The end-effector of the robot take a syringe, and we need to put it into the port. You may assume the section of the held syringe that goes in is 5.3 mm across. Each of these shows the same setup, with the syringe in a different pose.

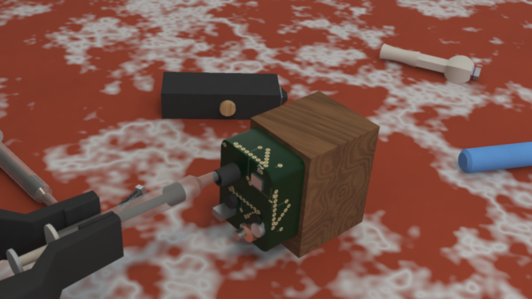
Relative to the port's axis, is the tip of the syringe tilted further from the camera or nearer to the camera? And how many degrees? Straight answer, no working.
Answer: 0 degrees

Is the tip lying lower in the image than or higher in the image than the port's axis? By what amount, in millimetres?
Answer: 1.5 mm higher

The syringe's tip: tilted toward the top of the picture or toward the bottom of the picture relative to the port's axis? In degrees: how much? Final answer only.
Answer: 0 degrees

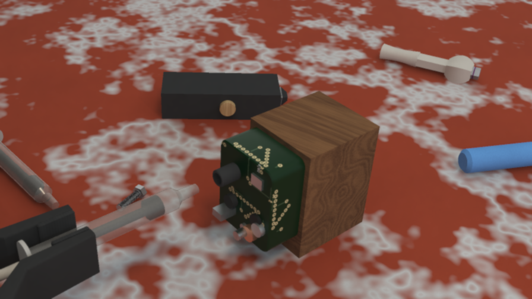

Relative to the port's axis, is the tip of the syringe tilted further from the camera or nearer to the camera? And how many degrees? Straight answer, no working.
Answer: 0 degrees

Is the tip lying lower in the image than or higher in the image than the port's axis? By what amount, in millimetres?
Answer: 0.0 mm

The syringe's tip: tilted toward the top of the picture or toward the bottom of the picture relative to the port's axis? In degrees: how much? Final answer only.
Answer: 0 degrees

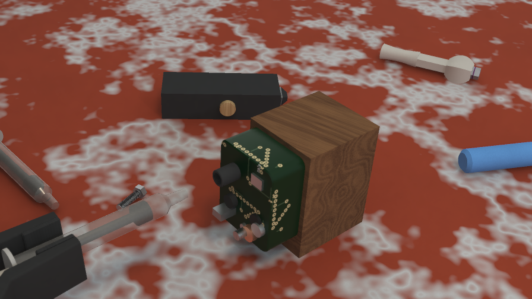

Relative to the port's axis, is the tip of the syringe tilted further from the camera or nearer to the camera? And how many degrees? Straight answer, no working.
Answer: 0 degrees

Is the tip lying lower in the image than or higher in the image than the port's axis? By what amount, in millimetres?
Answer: 0.0 mm

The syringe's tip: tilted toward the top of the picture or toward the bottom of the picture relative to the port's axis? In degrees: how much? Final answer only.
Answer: 0 degrees

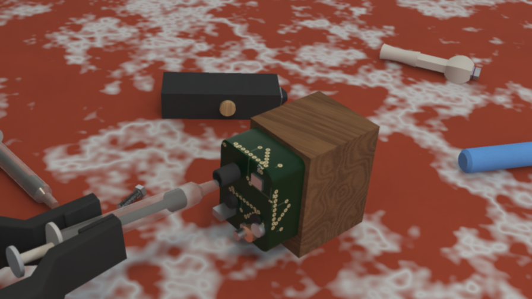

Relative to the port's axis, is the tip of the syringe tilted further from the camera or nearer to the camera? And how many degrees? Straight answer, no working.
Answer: 4 degrees further

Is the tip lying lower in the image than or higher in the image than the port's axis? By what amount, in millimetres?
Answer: 1.9 mm lower

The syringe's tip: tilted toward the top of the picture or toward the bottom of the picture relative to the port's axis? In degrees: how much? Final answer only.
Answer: 3 degrees down

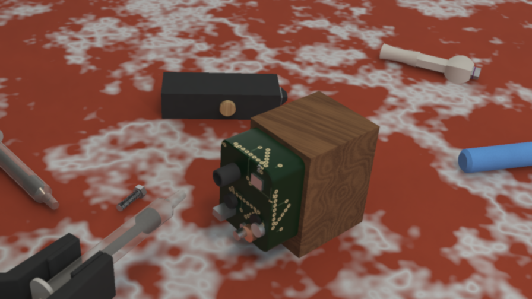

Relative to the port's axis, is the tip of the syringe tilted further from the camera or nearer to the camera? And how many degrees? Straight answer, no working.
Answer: 13 degrees further

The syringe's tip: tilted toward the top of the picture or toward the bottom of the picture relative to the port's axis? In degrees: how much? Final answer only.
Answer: 11 degrees up

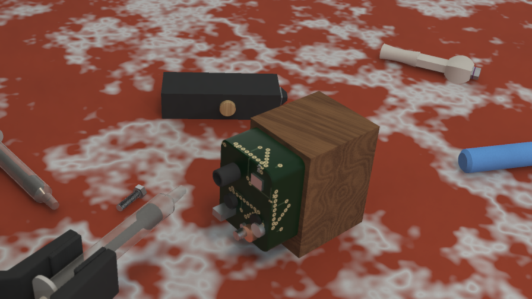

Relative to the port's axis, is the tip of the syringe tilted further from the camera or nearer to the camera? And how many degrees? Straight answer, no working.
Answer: 15 degrees further

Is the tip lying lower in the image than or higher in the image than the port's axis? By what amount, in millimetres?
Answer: 1.9 mm higher

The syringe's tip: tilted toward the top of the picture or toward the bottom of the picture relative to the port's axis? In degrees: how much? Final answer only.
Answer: 12 degrees up

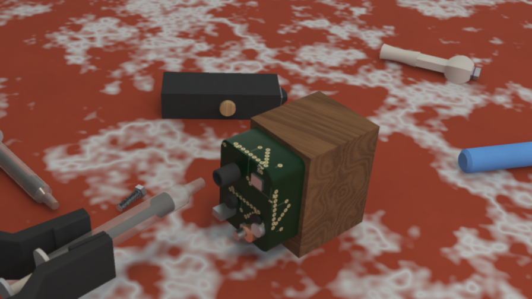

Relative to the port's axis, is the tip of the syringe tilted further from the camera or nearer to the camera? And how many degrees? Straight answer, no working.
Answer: 3 degrees further

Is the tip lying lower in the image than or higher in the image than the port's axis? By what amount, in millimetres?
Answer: 1.4 mm higher

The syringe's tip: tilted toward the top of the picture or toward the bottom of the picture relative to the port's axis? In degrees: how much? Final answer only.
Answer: 5 degrees up

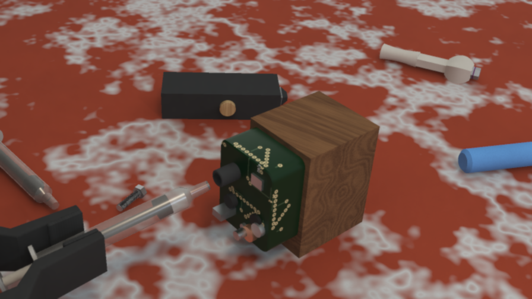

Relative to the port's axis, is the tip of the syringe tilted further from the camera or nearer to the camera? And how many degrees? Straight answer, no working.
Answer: 15 degrees nearer

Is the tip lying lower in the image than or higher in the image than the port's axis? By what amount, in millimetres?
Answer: 0.9 mm lower

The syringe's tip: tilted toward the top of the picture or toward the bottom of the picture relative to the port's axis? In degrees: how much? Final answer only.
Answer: 1 degree up
